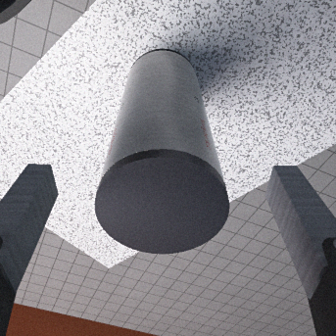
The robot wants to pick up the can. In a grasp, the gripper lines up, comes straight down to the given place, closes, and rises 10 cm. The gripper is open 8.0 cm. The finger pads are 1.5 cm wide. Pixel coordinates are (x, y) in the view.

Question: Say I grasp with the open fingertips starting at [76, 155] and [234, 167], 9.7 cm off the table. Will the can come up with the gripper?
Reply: Yes.
